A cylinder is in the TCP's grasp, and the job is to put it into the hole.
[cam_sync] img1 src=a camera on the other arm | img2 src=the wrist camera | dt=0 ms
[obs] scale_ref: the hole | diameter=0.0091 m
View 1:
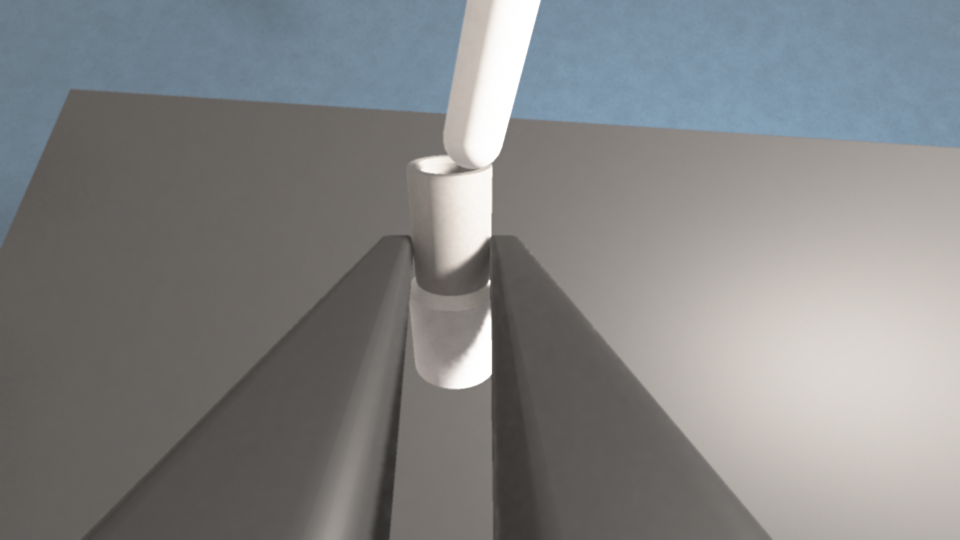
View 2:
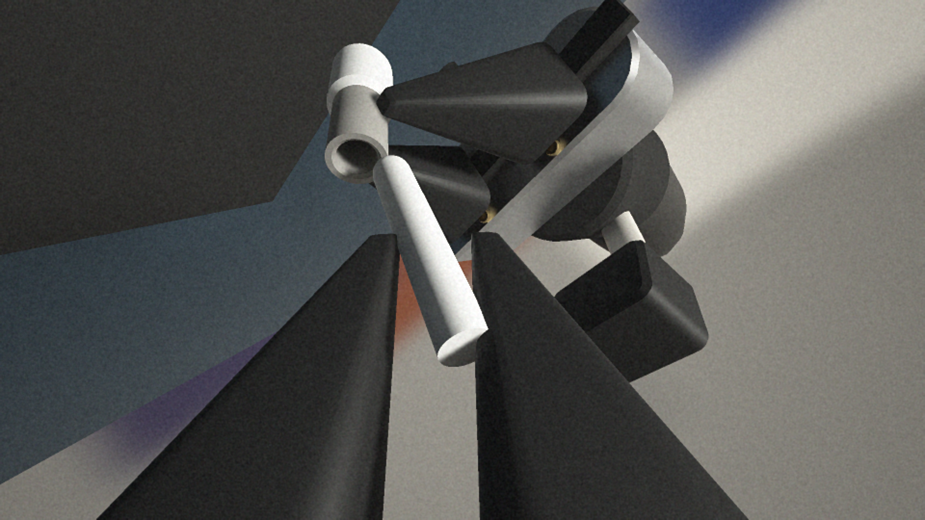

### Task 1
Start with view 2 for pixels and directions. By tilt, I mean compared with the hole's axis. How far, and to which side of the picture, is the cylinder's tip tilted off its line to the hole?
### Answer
11° to the left

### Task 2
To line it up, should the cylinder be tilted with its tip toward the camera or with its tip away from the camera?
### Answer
Tilt it 9° with its tip toward the camera.
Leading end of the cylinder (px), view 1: (466, 165)
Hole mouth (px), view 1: (449, 164)
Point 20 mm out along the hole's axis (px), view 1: (444, 16)
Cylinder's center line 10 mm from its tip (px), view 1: (482, 93)
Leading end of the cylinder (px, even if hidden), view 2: (388, 165)
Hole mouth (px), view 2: (357, 159)
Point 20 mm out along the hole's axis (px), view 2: (352, 224)
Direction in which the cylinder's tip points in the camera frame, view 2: [-0.34, -0.65, 0.68]
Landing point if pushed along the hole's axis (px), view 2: (388, 162)
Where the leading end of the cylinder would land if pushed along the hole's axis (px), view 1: (466, 175)
